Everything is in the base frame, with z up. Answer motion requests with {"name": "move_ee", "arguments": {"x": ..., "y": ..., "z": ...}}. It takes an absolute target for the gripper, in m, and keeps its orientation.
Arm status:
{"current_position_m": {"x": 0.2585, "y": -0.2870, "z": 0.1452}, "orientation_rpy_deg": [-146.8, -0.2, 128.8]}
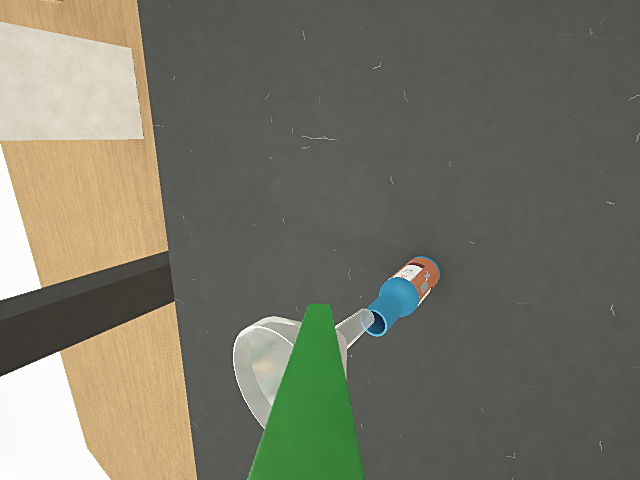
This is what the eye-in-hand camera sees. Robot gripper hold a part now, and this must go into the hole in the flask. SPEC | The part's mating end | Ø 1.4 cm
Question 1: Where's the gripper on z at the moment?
0.1452 m
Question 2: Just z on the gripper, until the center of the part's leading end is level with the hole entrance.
{"name": "move_ee", "arguments": {"x": 0.2585, "y": -0.2870, "z": 0.1444}}
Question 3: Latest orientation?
[-146.8, -0.2, 128.8]
